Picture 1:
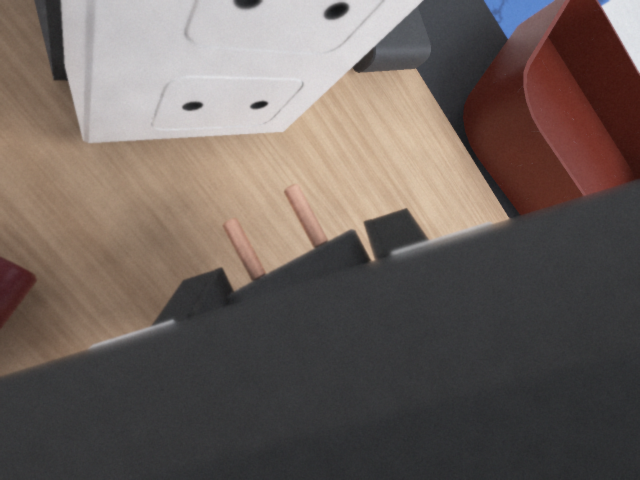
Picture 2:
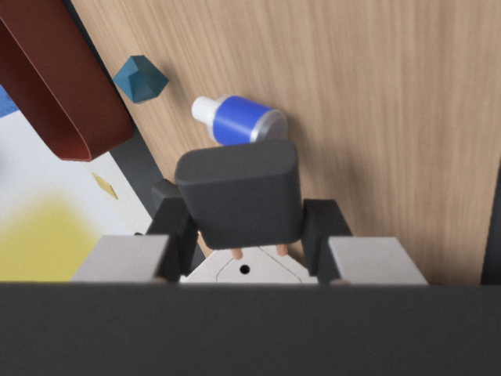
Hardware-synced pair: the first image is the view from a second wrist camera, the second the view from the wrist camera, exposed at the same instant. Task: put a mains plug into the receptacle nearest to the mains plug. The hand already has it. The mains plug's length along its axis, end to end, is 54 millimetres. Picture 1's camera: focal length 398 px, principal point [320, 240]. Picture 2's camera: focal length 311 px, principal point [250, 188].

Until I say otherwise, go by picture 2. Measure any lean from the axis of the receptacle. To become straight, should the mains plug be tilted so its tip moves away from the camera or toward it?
It should be tilted so its tip moves away from the camera.
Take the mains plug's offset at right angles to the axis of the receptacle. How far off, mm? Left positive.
2 mm
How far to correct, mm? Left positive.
-2 mm
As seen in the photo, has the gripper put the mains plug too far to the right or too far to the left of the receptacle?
It has put it too far to the left.
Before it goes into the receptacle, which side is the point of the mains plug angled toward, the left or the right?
It's angled toward the right.
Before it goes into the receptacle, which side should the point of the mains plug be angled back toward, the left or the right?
It should be angled back toward the left.
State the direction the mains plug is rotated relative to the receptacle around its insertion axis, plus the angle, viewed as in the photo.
counterclockwise, 39.5°
